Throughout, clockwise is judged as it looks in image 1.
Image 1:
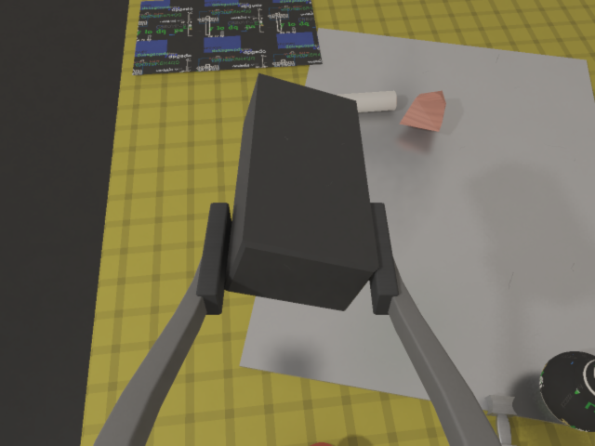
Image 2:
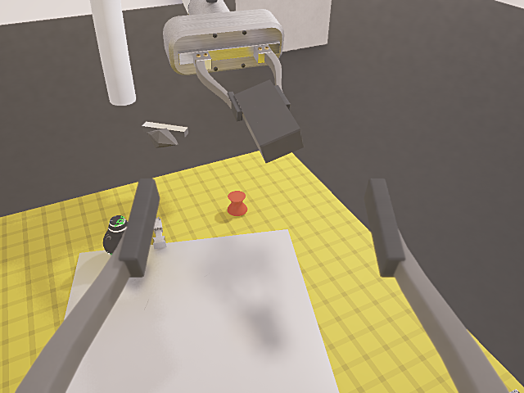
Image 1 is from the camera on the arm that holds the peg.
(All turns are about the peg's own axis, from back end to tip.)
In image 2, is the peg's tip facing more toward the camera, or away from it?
Toward

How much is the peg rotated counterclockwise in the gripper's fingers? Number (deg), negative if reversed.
-18.1

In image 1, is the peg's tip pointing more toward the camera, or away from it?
Away
